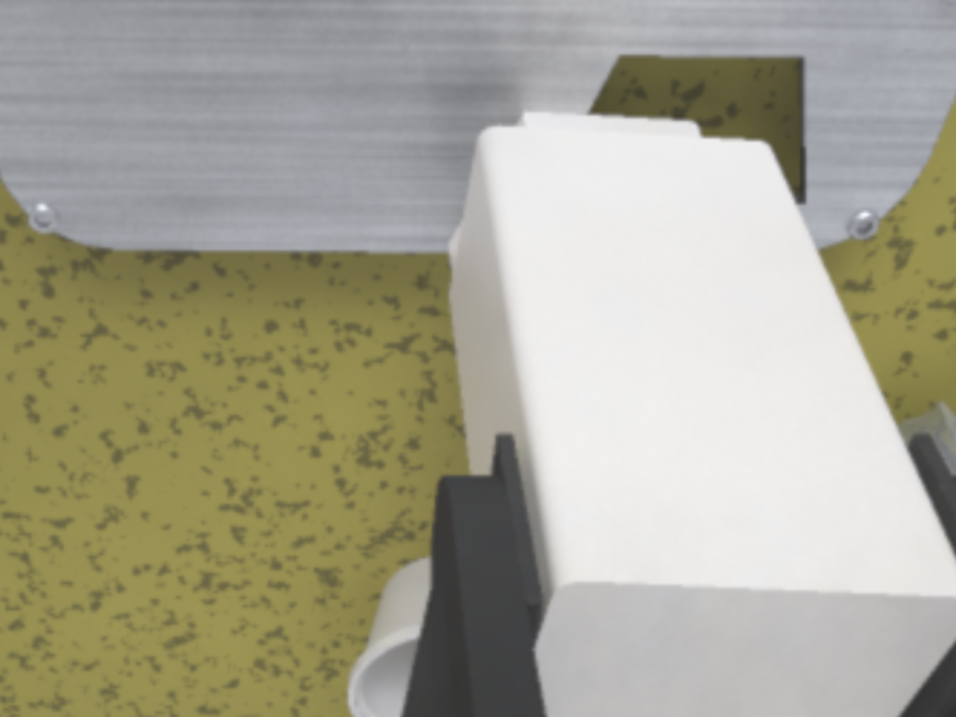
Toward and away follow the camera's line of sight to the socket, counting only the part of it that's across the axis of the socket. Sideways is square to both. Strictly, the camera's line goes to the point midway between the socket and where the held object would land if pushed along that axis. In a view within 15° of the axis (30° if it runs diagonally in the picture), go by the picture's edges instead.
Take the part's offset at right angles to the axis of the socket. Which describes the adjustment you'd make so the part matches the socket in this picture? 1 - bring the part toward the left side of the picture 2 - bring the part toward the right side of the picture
2
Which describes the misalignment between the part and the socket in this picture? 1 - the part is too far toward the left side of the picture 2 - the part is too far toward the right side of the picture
1
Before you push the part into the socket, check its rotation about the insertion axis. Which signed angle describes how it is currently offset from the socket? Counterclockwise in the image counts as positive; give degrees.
-3°
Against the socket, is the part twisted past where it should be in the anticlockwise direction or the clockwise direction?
clockwise
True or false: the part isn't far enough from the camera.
False
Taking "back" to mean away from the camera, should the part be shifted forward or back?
forward
